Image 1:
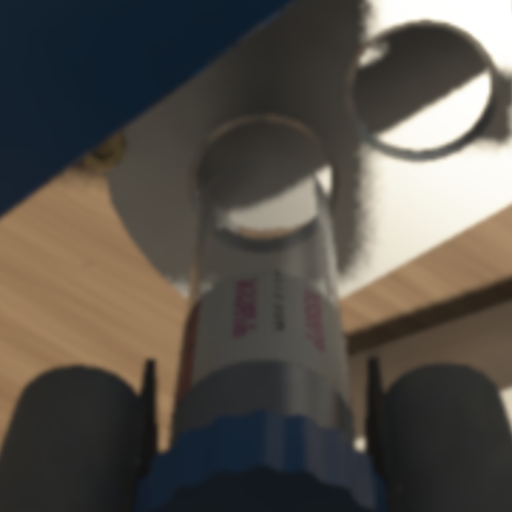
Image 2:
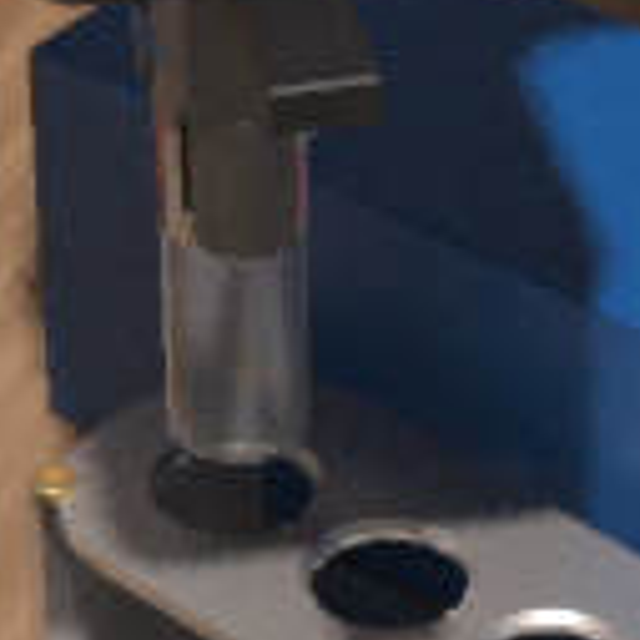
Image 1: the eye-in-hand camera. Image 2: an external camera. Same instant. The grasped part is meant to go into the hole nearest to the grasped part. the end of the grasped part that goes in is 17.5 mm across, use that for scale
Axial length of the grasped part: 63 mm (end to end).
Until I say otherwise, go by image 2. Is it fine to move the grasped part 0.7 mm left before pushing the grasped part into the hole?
Yes. It's already straight, so go ahead.
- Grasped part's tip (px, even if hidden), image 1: [264, 208]
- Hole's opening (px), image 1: [263, 185]
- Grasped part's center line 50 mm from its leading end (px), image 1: [262, 461]
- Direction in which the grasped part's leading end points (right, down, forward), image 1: [-0.04, -0.33, 0.94]
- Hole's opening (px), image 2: [235, 481]
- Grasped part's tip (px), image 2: [239, 425]
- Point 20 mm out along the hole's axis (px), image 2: [231, 350]
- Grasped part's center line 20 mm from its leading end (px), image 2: [235, 291]
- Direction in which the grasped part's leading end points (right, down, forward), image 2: [0.00, 0.79, 0.61]
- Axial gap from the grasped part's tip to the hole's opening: 8.6 mm
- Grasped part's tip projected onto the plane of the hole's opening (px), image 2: [241, 482]
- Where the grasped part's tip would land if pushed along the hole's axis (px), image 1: [265, 181]
